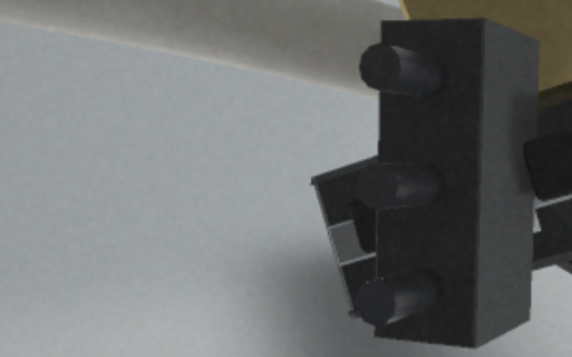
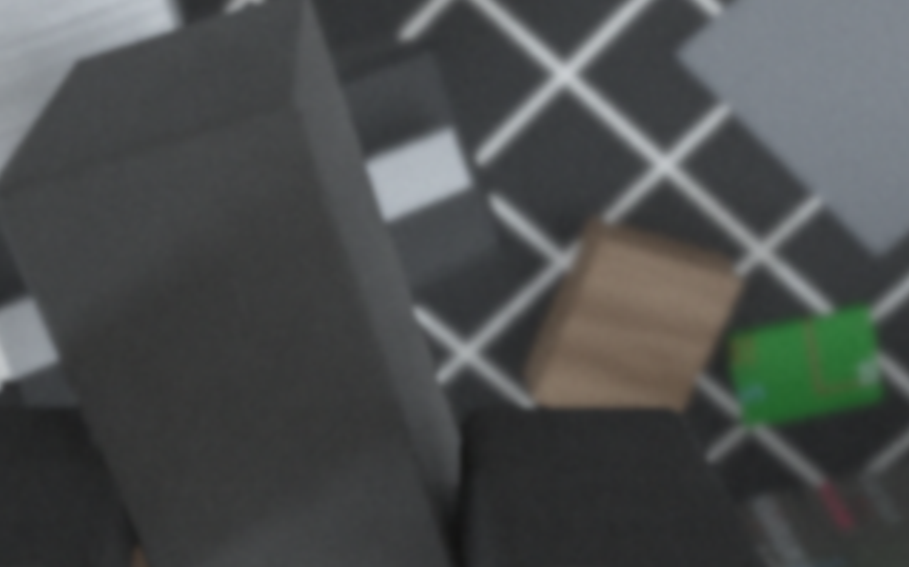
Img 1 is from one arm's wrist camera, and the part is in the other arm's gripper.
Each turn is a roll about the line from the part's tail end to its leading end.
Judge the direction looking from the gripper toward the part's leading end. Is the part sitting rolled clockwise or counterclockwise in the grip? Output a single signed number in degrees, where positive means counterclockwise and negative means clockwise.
19

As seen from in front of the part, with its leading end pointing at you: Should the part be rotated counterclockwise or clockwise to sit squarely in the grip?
Counterclockwise

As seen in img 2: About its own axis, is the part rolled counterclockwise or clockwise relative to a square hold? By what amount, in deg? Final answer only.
19° counterclockwise

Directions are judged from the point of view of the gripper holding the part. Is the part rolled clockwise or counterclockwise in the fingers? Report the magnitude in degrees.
19° counterclockwise
